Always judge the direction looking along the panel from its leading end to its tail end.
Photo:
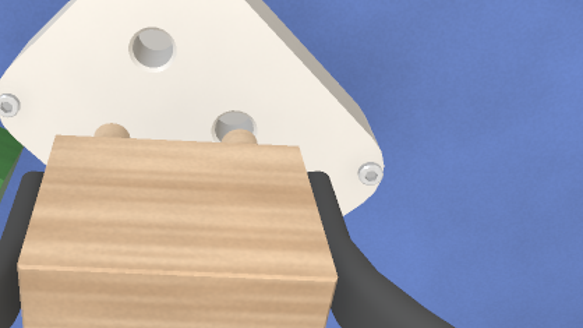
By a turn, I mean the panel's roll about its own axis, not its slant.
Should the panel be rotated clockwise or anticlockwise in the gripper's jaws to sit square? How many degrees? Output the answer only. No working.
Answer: clockwise, 3°
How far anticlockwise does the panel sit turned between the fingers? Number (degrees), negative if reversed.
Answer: 3
